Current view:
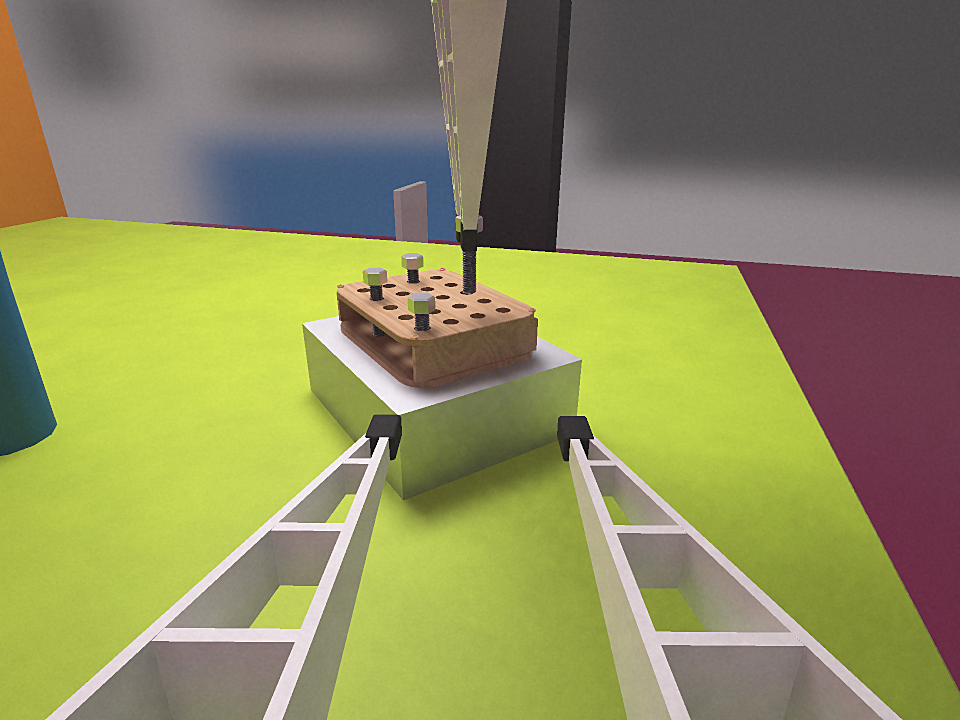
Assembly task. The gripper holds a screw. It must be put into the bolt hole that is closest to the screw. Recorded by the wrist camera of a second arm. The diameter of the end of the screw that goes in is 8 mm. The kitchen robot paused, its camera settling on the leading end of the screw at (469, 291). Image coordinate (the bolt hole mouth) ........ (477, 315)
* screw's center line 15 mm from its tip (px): (469, 265)
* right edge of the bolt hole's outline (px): (485, 315)
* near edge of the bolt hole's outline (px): (477, 318)
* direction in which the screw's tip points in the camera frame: [-0.01, 0.91, 0.42]
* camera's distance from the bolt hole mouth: 32.0 cm
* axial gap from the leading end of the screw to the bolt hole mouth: 13.4 mm
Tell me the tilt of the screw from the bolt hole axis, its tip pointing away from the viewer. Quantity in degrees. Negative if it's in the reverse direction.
0
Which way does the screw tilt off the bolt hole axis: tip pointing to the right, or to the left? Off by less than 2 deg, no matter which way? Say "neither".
neither
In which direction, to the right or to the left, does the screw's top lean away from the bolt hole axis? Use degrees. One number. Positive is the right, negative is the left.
0
